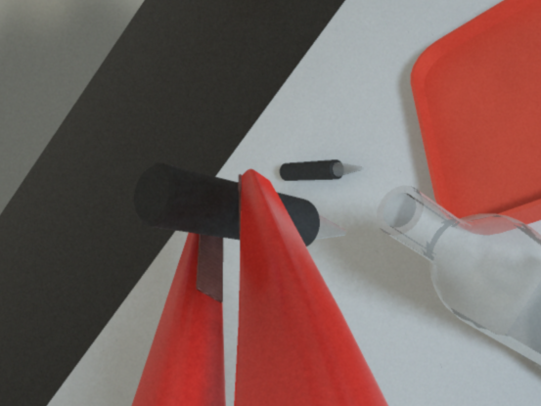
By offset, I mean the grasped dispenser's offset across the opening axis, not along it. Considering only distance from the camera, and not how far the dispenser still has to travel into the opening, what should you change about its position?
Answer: Move it closer to the camera
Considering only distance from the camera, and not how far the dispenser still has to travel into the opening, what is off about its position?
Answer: It is too far from the camera
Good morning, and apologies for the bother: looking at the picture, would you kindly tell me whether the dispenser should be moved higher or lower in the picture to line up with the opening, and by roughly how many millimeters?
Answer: Higher, by 15 mm
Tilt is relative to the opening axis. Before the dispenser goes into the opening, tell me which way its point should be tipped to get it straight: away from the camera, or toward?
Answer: Toward
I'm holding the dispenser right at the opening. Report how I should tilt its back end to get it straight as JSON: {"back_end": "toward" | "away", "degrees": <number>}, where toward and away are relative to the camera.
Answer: {"back_end": "away", "degrees": 15.8}
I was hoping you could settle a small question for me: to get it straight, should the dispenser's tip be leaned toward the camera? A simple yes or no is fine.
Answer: Yes
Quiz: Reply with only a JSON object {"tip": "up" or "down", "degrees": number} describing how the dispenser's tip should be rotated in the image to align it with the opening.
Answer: {"tip": "down", "degrees": 9.8}
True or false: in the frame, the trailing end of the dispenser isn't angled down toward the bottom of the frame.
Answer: False
